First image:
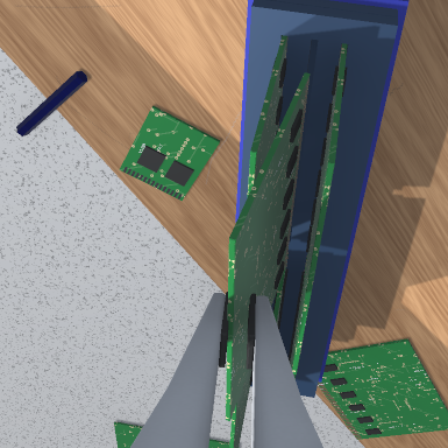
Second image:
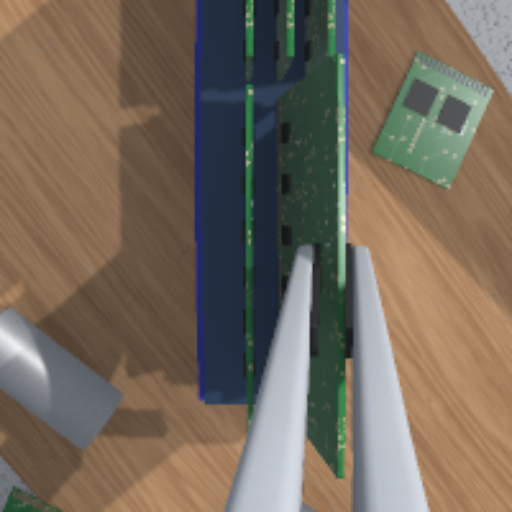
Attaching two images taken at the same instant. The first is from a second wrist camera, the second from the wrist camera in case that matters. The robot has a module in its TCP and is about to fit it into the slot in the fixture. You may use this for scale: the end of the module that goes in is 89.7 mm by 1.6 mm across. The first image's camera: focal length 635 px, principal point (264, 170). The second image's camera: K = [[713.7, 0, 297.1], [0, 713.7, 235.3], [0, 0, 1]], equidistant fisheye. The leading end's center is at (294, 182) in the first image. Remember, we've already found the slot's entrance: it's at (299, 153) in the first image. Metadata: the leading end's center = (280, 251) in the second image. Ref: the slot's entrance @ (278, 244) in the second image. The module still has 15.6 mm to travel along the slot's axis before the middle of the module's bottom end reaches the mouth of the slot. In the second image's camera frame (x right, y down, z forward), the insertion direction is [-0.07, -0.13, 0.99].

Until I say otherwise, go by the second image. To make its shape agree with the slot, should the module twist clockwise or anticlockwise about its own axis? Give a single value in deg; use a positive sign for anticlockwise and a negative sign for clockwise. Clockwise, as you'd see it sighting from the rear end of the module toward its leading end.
0

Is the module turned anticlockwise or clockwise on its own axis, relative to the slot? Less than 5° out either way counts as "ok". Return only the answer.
ok

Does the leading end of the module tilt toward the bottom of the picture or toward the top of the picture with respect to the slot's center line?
Down

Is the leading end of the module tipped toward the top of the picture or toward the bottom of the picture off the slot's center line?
Down

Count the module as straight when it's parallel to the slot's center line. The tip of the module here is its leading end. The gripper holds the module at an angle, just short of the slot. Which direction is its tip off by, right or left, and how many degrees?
Left, 8 degrees

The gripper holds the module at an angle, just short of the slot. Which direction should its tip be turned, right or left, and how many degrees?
Right, 8 degrees
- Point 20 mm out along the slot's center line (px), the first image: (292, 190)
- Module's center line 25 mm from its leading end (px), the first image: (273, 236)
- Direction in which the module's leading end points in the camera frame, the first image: [0.30, -0.66, 0.69]
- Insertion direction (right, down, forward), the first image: [0.15, -0.63, 0.76]
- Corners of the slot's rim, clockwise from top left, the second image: (275, 104), (282, 104), (281, 376), (275, 376)
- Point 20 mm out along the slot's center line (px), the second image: (281, 253)
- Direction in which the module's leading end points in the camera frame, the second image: [-0.21, -0.04, 0.98]
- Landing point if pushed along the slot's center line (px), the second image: (278, 243)
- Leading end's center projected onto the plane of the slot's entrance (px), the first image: (299, 153)

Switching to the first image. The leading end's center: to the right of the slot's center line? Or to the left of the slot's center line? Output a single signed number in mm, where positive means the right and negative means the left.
0.0

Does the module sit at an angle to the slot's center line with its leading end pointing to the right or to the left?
Right
